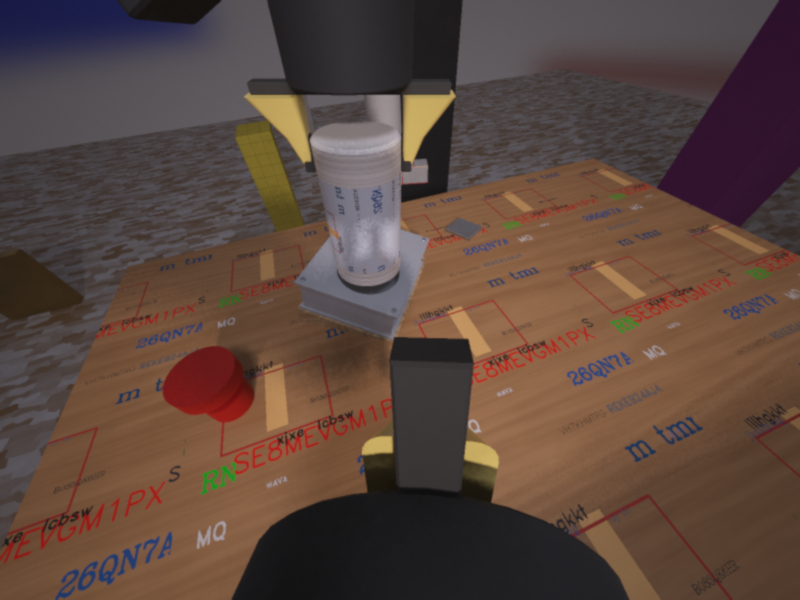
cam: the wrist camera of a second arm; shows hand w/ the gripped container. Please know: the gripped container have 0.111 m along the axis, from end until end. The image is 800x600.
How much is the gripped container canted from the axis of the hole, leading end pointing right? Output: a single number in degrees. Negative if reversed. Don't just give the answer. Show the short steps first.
Leading end at x=369, y=265
50 mm back along its center line: x=364, y=218
If it were straight, that would be at x=372, y=220
The difference has a component of 8.4 px left
At about 1.26 px/mm, that's 8.4 / 1.26 = 6.7 mm
Its rear end leans asin(6.7 / 50) = 8° that way, so its leading end points right
Answer: +8

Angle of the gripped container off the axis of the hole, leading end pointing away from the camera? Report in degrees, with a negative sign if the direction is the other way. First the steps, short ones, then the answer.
Leading end at x=369, y=265
50 mm back along its center line: x=364, y=218
If it were straight, that would be at x=372, y=220
The difference has a component of 2.6 px farther from the camera
At about 0.76 px/mm, that's 2.6 / 0.76 = 3.4 mm
Its rear end leans asin(3.4 / 50) = 4° that way, so its leading end points closer to the camera
Answer: -4
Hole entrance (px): x=368, y=270
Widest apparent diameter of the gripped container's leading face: 58 px
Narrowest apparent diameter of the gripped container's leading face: 38 px
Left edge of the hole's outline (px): x=337, y=267
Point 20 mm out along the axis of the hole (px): x=369, y=254
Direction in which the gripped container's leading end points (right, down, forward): [0.00, 0.66, 0.75]
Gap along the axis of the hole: 6.1 mm
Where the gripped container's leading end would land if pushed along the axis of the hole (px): x=368, y=270
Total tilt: 9°
